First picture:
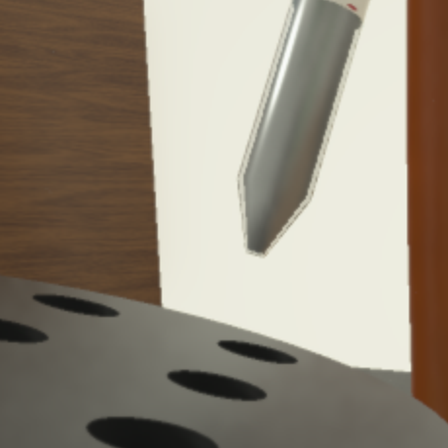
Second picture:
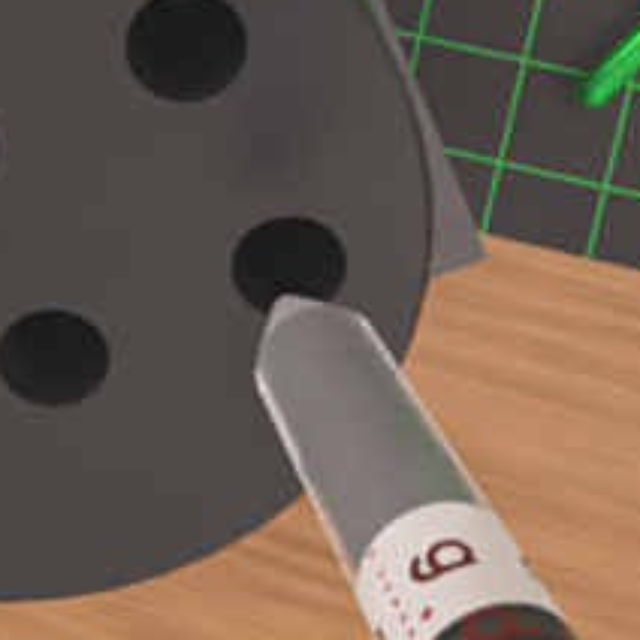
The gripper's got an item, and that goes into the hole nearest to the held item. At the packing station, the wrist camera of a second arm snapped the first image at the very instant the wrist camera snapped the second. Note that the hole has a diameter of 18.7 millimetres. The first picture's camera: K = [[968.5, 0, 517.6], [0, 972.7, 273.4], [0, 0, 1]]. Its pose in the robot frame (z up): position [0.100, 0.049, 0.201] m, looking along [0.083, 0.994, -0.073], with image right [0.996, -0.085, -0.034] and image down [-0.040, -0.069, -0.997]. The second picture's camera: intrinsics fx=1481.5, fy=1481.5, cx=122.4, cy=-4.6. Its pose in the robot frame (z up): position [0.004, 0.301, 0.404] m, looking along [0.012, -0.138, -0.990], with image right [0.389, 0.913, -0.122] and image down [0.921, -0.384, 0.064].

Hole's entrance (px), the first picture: [257, 352]
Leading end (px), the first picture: [254, 254]
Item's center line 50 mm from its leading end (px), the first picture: [315, 51]
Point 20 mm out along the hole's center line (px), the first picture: [280, 268]
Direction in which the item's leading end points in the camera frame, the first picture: [-0.25, 0.96, -0.13]
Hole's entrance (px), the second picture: [289, 267]
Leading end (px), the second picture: [287, 309]
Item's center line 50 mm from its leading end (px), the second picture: [405, 517]
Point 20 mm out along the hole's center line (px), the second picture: [303, 336]
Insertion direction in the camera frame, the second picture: [0.00, -0.34, 0.94]
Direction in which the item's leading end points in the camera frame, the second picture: [-0.16, -0.27, 0.95]
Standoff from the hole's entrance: 21.5 mm
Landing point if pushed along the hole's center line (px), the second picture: [273, 236]
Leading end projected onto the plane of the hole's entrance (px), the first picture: [231, 345]

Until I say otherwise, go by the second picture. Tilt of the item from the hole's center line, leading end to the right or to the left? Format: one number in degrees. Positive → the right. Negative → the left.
-10

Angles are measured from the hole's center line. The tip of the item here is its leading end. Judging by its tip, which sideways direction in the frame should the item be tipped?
Right

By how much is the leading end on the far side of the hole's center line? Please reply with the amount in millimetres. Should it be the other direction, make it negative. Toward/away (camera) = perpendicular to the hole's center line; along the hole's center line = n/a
-6.1

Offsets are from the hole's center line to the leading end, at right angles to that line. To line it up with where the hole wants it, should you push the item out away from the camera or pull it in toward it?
Push out

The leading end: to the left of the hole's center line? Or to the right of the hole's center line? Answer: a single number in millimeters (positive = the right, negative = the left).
-1.4

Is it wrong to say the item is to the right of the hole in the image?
Yes

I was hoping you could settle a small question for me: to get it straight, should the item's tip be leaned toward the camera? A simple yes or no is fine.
Yes

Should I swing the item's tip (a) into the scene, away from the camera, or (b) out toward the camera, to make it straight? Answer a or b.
b

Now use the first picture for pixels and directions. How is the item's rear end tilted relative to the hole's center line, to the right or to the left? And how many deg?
Right, 2 deg

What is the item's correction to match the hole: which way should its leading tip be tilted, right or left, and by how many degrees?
Right, 2 degrees
